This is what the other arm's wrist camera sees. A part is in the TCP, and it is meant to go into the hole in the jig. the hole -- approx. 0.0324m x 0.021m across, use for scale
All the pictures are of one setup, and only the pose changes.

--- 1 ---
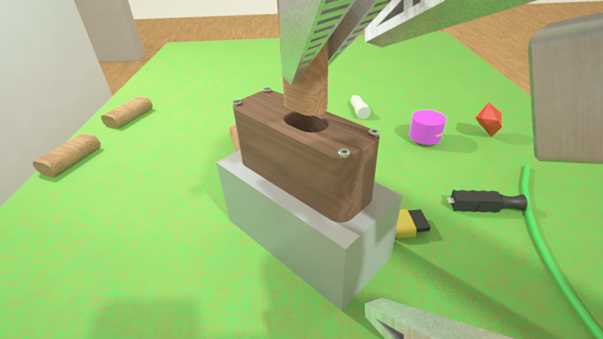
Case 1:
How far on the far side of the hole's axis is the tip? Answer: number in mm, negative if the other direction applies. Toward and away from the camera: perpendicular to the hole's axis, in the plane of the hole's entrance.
0.0
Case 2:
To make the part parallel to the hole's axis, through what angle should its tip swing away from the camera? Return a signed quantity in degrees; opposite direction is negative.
0
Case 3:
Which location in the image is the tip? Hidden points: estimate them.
[305, 105]

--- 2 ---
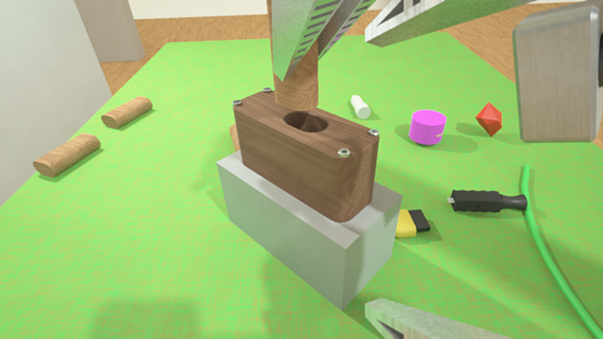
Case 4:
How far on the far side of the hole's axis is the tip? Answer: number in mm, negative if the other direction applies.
+5.6
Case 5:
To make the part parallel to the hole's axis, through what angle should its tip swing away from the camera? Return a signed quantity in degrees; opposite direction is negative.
0
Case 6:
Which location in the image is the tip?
[296, 101]

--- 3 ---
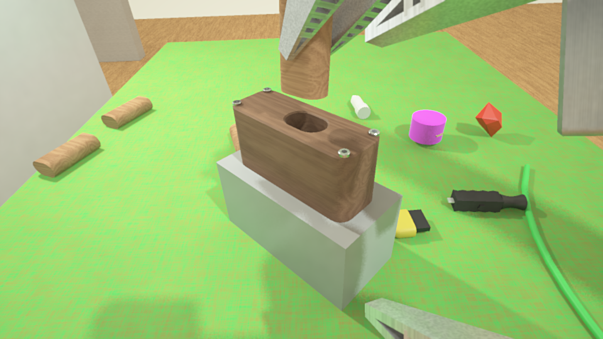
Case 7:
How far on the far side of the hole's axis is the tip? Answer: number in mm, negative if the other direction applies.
-4.7
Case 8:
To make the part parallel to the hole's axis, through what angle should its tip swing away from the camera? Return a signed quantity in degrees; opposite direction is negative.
+3
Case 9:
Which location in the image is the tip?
[304, 91]

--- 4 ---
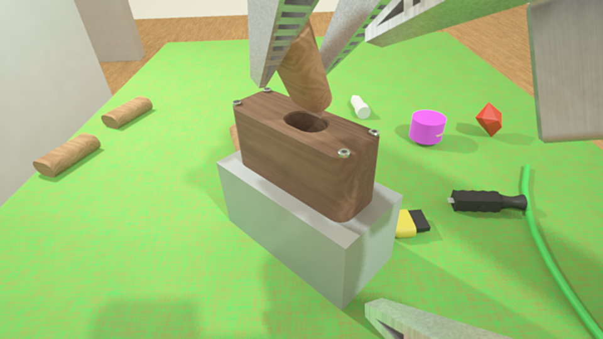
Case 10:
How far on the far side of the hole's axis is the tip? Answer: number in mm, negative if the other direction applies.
+9.9
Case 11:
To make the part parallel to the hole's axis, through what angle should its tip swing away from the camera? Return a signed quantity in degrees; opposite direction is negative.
-32
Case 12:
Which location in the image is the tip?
[310, 95]

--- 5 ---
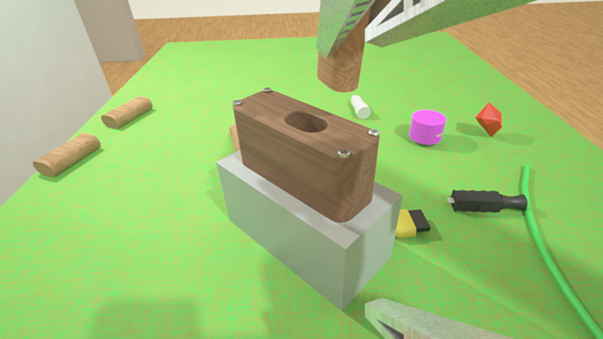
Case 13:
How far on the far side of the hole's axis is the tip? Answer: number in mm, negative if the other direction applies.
+7.2
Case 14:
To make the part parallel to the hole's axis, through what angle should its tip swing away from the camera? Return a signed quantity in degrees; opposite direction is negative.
-7
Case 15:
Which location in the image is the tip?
[337, 80]

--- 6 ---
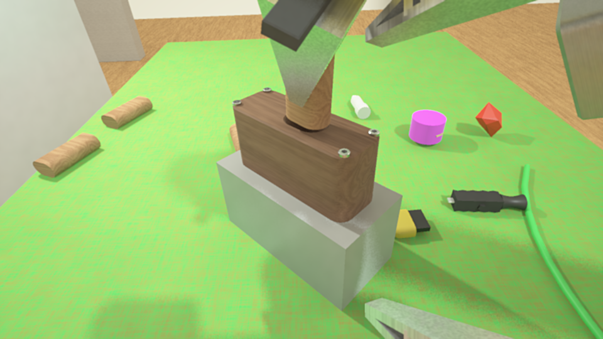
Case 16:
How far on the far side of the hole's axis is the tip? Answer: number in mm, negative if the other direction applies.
-7.1
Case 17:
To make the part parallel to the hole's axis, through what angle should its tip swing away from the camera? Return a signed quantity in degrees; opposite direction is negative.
-5
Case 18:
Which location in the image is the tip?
[308, 117]
